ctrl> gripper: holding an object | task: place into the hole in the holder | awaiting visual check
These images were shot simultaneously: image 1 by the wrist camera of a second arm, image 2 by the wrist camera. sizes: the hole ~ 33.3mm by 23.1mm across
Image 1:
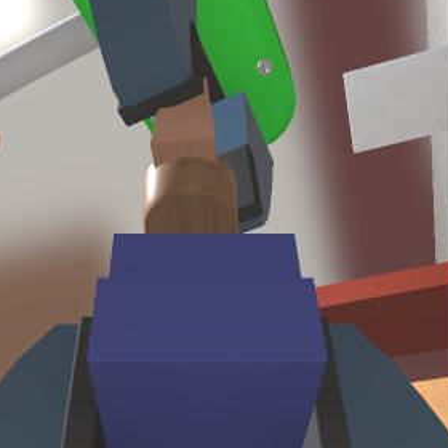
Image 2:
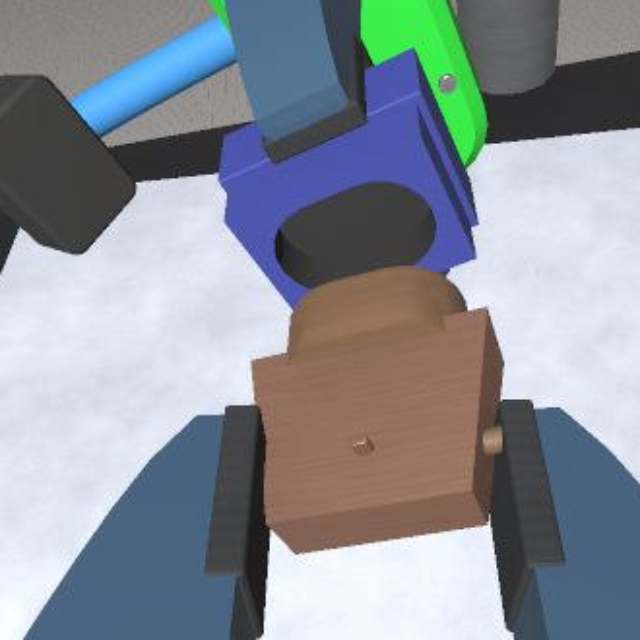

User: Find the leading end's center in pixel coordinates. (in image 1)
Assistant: [192, 243]
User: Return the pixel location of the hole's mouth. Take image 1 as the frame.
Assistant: [202, 312]
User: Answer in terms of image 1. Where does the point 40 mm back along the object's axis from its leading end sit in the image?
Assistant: [191, 134]
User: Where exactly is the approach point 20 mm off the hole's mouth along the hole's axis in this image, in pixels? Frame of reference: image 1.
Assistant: [201, 242]
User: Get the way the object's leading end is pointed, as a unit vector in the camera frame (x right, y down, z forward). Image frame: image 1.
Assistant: [0.00, 0.81, -0.59]
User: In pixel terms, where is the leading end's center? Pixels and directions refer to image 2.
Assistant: [377, 315]
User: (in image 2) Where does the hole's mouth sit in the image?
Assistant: [354, 240]
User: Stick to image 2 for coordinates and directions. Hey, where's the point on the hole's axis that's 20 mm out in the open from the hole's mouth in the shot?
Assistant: [357, 311]
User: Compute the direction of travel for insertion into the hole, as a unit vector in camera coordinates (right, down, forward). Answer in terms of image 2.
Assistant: [-0.05, -0.80, 0.60]
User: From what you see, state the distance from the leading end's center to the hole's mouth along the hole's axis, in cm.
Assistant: 2.5 cm
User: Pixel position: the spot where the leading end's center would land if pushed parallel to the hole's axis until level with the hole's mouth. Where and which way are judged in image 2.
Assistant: [372, 225]
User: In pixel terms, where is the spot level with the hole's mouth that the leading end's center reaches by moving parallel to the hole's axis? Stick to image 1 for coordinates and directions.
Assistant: [192, 327]
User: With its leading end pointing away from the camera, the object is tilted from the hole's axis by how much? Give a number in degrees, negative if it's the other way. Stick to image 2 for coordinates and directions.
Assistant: -1
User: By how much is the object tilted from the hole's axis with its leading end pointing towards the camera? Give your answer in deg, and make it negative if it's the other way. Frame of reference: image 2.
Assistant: +1
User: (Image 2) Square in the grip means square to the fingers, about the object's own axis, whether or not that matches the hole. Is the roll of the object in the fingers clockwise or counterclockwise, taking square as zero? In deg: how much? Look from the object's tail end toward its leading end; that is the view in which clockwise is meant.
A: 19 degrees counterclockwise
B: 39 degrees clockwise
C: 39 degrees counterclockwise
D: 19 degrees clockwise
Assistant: A
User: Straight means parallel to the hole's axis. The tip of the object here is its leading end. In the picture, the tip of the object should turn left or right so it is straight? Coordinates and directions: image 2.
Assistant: left
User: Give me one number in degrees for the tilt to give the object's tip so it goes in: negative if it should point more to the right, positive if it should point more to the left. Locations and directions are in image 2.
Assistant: +3°
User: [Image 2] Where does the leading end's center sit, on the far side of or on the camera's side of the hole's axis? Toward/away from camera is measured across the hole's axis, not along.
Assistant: camera's side
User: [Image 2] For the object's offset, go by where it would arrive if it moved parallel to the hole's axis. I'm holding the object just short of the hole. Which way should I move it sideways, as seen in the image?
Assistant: Left.
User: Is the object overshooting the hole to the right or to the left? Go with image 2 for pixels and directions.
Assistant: right
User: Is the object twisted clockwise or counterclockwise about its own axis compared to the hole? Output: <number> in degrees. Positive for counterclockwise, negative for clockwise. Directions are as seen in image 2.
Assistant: -6
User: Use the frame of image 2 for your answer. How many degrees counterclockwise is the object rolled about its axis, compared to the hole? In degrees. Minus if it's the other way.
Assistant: -6
